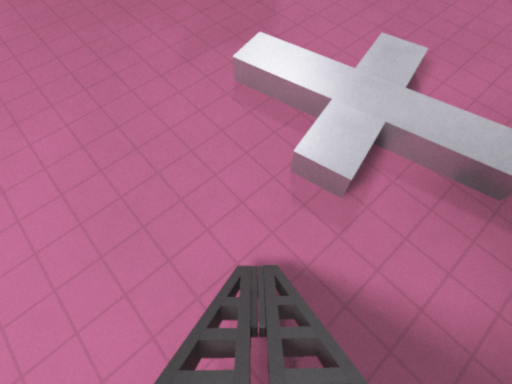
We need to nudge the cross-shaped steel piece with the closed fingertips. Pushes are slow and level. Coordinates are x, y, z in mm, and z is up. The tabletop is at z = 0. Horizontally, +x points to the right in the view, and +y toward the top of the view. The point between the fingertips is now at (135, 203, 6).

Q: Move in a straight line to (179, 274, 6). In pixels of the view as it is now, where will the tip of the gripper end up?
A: (348, 121)

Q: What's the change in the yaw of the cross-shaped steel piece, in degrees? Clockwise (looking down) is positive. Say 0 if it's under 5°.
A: 0

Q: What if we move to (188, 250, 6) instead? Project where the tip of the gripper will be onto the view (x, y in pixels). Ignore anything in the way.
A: (376, 162)

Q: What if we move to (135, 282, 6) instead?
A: (257, 109)

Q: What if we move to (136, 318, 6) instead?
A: (257, 63)

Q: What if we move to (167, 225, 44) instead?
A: (369, 158)

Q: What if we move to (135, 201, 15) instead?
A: (257, 267)
